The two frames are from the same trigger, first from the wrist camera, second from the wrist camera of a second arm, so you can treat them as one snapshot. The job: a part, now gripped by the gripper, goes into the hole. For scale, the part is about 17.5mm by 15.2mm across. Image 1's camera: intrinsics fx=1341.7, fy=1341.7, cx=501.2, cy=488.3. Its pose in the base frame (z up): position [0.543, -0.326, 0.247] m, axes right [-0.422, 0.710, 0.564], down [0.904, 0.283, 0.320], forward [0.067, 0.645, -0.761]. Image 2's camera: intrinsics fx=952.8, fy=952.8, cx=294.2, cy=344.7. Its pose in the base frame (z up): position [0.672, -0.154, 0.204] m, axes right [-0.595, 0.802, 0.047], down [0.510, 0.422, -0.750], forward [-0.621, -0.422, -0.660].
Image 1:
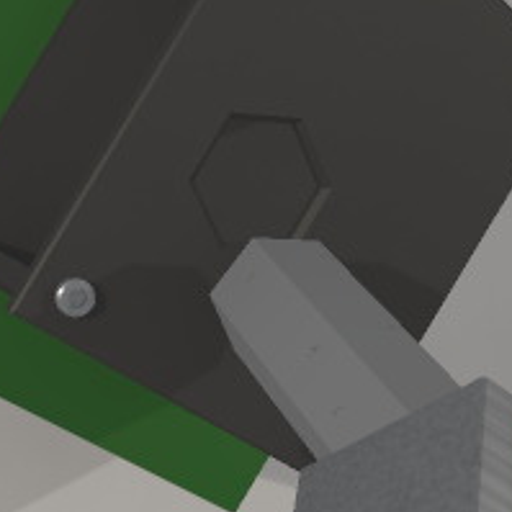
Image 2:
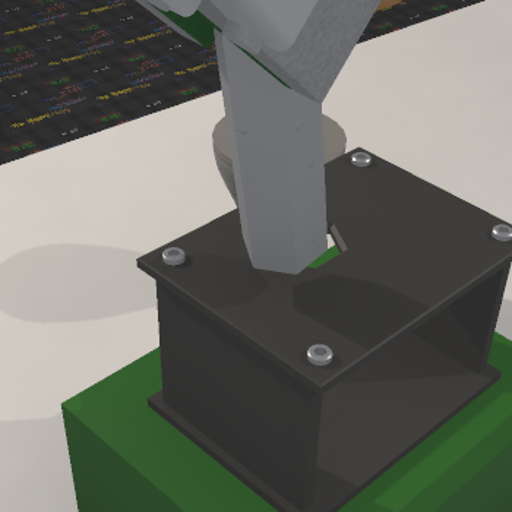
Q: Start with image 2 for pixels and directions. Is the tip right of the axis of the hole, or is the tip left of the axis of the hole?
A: Left

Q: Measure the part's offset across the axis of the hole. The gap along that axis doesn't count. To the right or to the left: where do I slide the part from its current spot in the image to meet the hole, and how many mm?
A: To the right, 3.5 mm

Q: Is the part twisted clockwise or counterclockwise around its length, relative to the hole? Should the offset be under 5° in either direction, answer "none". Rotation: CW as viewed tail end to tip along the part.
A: none

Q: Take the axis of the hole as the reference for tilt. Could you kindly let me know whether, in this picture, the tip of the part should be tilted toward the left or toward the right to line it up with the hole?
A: The tip should be tilted toward the left.

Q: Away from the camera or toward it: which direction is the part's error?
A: Toward the camera.

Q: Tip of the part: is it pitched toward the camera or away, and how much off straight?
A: Away, 12°

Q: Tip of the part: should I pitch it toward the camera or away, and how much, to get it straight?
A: Toward, 12°
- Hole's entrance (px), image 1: (262, 184)
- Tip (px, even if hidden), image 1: (274, 294)
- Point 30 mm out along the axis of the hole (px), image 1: (378, 224)
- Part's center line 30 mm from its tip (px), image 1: (373, 409)
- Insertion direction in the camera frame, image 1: [-0.56, -0.32, 0.76]
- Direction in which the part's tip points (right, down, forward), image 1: [-0.48, -0.53, 0.70]
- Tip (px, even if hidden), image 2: (285, 244)
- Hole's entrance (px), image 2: (302, 240)
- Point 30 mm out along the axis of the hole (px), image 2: (310, 113)
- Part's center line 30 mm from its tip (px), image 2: (274, 127)
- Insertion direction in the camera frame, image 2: [-0.05, 0.75, 0.66]
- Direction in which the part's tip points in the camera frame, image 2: [0.06, 0.60, 0.80]
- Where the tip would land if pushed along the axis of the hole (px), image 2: (283, 274)
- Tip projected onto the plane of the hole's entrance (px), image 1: (250, 282)

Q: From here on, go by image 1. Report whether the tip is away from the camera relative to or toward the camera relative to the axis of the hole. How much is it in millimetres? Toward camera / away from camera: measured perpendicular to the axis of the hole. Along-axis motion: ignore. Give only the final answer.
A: Away, 3.3 mm

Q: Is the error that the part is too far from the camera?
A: Yes
